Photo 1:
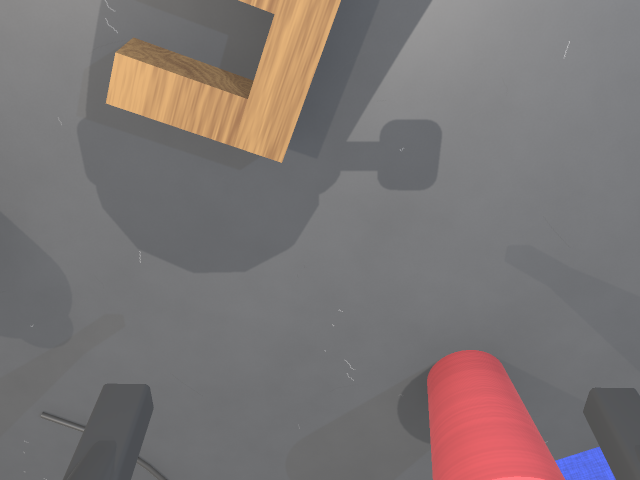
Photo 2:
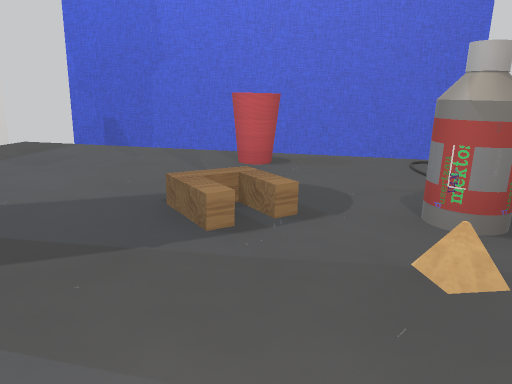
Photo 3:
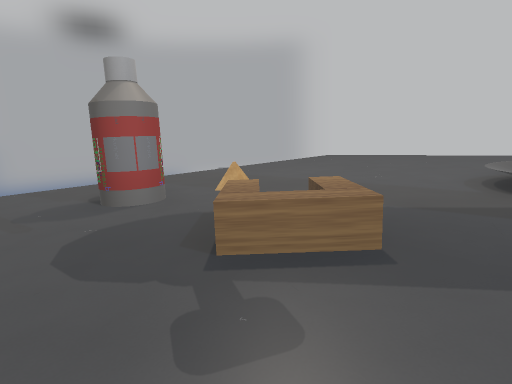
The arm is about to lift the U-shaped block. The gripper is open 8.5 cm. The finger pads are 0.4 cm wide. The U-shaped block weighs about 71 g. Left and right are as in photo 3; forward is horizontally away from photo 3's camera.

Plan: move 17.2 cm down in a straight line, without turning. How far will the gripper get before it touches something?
About 16.3 cm
